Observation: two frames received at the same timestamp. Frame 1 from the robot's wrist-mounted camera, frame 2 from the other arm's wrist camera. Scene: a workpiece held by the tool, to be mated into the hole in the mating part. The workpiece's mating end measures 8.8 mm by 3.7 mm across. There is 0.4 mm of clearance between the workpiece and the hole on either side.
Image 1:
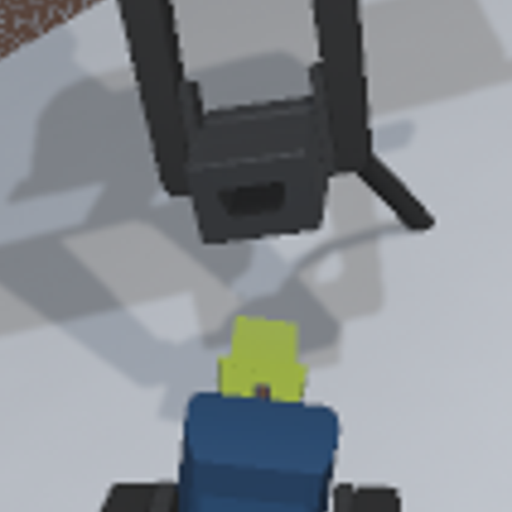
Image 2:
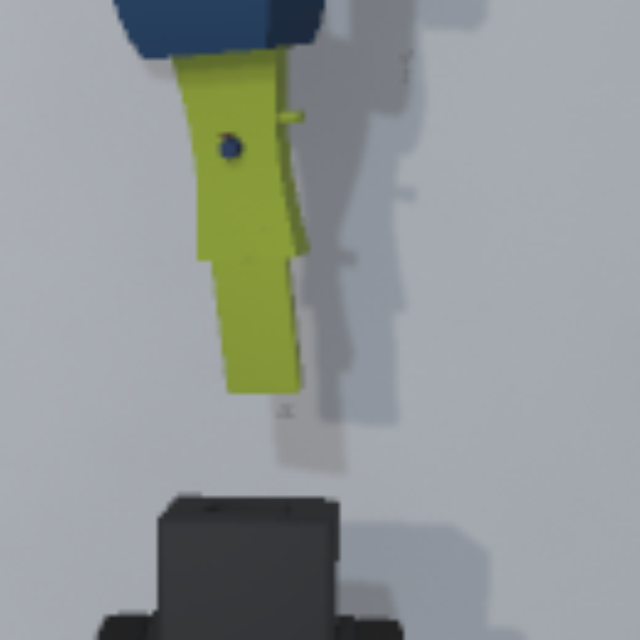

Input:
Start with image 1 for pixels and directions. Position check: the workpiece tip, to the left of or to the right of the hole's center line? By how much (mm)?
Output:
5.8 mm right
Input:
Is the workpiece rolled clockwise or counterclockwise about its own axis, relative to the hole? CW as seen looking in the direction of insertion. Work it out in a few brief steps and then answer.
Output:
Across its tip, its midline runs from (236, 327) to (294, 334)
Matched to the hole, that would run from (236, 335) to (293, 326)
So it's rolled about 18° clockwise
Final answer: Clockwise
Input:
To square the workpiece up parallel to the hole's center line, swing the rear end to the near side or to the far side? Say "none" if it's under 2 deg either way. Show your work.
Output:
Tip at (265, 330)
30 mm back along its center line: (258, 425)
If it were straight, that would be at (239, 452)
The difference has a component of 28.9 px to the near side
At about 6.71 px/mm, that's 28.9 / 6.71 = 4.3 mm
Its rear end leans asin(4.3 / 30) = 8° that way, so its tip points to the far side
Final answer: Far side
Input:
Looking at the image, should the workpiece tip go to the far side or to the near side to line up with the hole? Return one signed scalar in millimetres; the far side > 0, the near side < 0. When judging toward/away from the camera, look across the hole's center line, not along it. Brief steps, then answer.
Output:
Image 1: tip at (265, 330), hole at (253, 200)
Image 2: tip at (269, 389), hole at (250, 508)
Let g be the gap along the axis, d the offset away from image 1's camera, and s the offset to the right in image 1
s ≈ 5.8 mm
In image 1 it looks 17.3 mm out along the axis: 0.44 g + 0.9 d - 0.03 s = 17.3
In image 2 it looks 13.2 mm out along the axis: 0.98 g + 0.18 d + 0.1 s = 13.2
Solving: g = 10.2 mm, d = 14.4 mm
Final answer: -14.4
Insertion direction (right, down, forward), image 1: [0.02, -0.51, 0.86]
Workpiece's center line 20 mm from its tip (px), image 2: (247, 206)
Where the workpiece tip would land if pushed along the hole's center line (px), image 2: (269, 480)
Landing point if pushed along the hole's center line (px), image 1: (272, 295)
